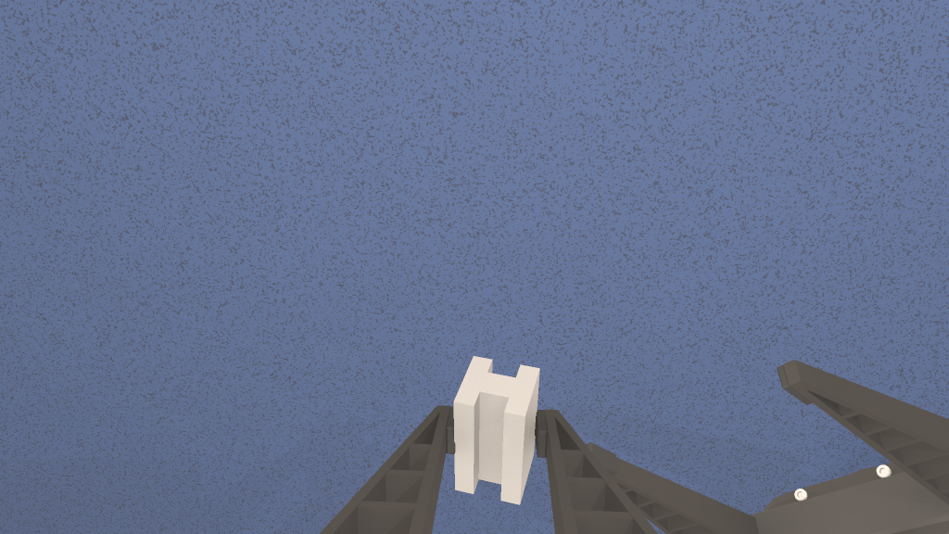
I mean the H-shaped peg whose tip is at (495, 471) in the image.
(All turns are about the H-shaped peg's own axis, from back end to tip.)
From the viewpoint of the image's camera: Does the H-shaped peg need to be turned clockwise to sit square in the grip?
no

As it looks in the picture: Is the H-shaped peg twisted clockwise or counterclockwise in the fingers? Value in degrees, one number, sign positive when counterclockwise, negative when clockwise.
-13

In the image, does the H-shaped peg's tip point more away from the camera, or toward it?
away
